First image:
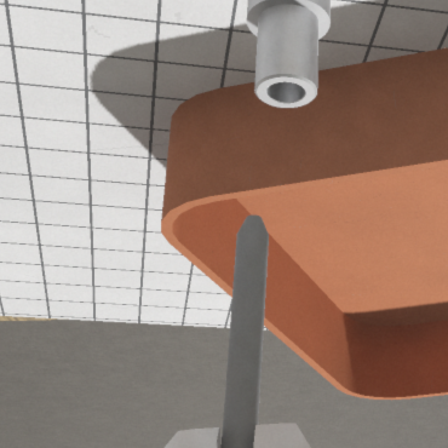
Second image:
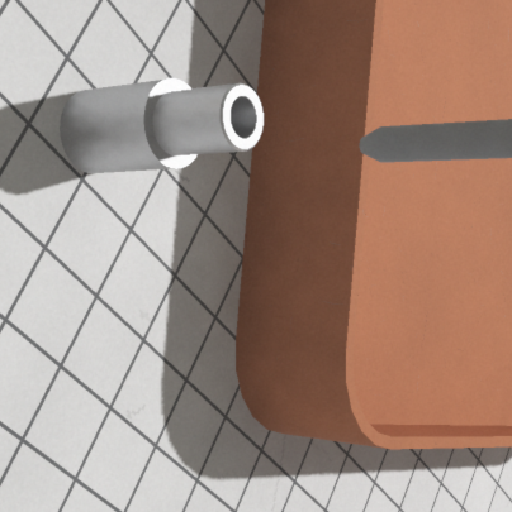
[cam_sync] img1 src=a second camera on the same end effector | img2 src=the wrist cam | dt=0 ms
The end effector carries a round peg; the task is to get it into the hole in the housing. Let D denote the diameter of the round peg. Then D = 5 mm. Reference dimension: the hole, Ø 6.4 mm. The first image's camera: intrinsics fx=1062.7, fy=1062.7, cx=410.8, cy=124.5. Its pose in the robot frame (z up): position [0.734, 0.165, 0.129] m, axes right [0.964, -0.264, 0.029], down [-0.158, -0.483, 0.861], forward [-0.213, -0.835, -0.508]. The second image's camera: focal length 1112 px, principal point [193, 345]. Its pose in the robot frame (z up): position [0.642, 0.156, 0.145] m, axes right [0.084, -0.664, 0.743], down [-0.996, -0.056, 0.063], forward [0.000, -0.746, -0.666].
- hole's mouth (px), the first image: [285, 92]
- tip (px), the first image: [254, 218]
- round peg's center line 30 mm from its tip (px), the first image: [241, 407]
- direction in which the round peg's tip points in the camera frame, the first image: [-0.01, -0.87, 0.50]
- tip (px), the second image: [364, 145]
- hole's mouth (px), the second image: [243, 117]
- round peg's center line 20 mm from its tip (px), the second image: [494, 139]
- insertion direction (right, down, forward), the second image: [-0.74, -0.06, 0.67]
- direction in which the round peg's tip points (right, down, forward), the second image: [-0.75, -0.08, 0.66]
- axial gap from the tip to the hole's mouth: 2.14 cm
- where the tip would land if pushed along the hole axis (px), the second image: [247, 153]
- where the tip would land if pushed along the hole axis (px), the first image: [259, 102]
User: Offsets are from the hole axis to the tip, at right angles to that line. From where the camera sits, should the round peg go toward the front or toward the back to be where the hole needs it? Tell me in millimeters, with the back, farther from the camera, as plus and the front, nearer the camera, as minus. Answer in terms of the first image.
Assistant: -3.6 mm
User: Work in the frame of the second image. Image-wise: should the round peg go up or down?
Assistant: Up
